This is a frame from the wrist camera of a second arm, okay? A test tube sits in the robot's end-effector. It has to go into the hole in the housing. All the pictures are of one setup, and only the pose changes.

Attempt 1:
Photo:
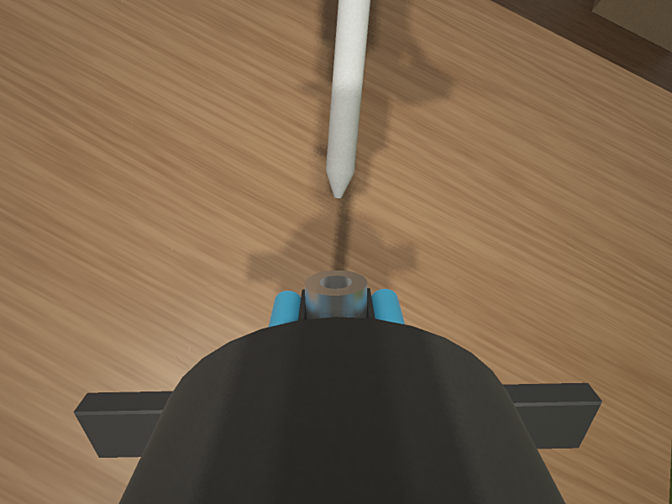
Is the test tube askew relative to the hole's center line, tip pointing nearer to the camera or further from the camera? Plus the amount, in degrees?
Nearer, 5°

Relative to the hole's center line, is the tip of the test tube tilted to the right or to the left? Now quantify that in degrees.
Left, 6°

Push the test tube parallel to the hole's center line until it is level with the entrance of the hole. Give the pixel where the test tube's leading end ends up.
(339, 274)

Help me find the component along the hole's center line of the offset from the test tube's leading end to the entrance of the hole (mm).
25 mm

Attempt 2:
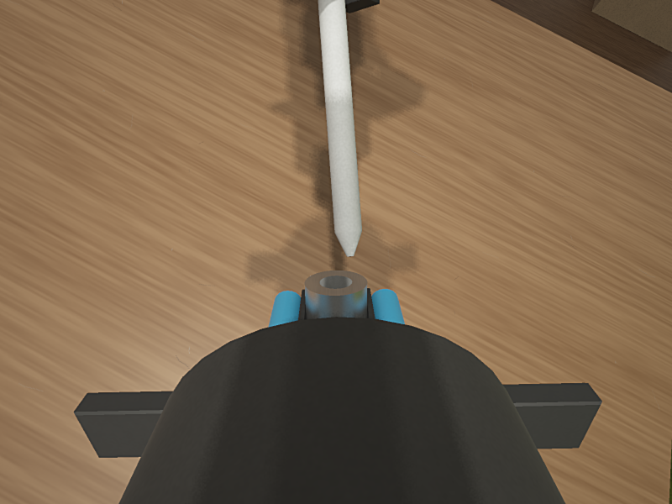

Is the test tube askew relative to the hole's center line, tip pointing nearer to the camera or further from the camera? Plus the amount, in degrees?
Nearer, 21°

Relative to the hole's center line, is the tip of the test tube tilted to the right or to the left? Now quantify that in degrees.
Right, 3°

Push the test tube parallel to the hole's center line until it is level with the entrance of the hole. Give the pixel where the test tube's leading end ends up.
(350, 278)

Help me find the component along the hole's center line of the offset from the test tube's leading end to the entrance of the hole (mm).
8 mm

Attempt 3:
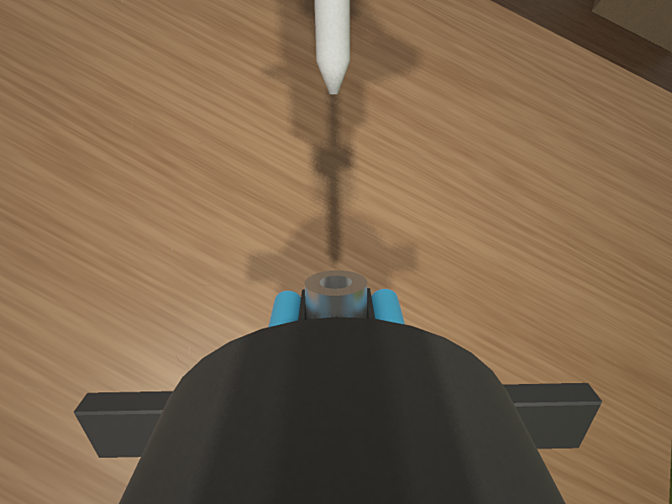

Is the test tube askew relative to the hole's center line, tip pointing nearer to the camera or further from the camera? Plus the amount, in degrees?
0°

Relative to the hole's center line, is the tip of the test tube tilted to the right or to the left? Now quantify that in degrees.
0°

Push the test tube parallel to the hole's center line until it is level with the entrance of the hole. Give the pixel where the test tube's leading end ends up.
(337, 282)

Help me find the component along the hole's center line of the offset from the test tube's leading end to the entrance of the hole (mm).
54 mm

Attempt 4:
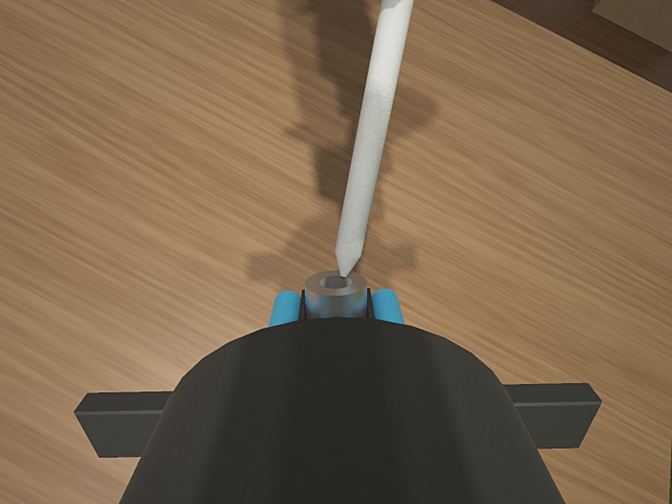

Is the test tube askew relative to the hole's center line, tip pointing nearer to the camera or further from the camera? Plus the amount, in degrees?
Nearer, 5°

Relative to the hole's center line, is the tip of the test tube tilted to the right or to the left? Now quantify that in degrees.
Left, 11°

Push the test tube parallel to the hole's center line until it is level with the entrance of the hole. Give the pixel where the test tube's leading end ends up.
(343, 276)

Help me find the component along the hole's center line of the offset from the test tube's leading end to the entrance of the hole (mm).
0 mm

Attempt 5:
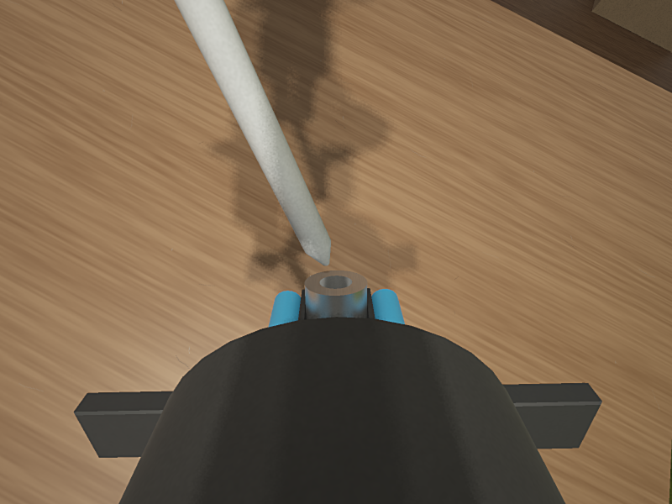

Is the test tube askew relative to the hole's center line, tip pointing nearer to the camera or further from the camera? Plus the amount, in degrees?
Further, 21°

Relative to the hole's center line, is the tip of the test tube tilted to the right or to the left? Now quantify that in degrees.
Right, 18°

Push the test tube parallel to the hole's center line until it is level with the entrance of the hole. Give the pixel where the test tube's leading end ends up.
(326, 279)

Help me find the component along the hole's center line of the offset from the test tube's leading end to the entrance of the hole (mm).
5 mm

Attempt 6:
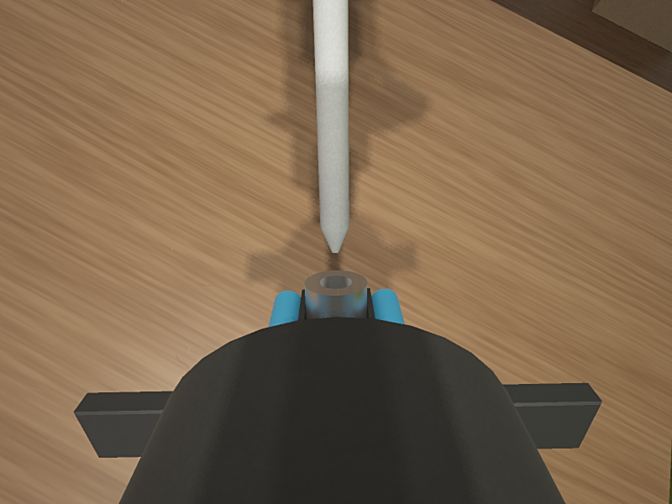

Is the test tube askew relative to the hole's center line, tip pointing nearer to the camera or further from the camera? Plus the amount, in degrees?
0°

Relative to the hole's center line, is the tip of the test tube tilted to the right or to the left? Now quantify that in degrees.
0°

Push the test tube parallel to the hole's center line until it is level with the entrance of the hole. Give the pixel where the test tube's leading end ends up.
(335, 281)

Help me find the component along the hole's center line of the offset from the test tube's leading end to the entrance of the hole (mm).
10 mm

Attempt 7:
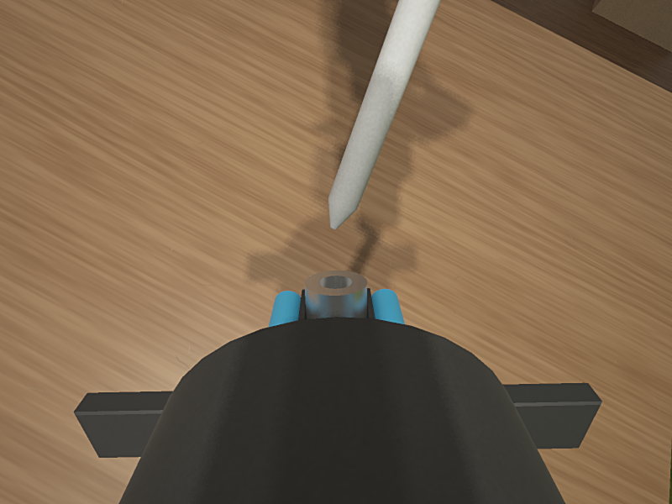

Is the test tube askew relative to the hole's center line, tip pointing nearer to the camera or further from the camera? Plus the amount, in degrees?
Further, 8°

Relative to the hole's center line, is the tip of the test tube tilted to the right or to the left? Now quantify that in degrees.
Left, 20°

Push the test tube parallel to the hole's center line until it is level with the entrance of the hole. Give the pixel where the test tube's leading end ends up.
(334, 286)

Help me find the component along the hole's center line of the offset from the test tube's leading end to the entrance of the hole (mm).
19 mm

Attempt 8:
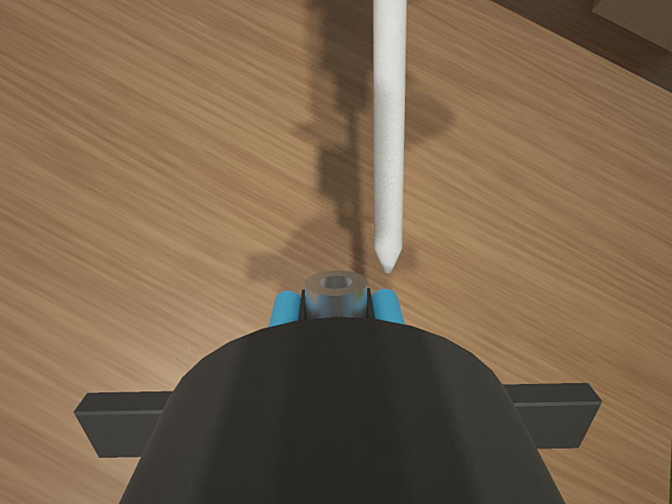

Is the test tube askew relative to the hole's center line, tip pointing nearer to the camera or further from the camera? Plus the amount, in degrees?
Nearer, 4°

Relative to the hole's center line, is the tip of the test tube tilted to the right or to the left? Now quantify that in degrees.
Right, 1°

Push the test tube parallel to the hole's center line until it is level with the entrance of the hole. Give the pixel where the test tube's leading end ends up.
(387, 280)

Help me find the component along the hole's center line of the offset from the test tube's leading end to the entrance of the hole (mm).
3 mm
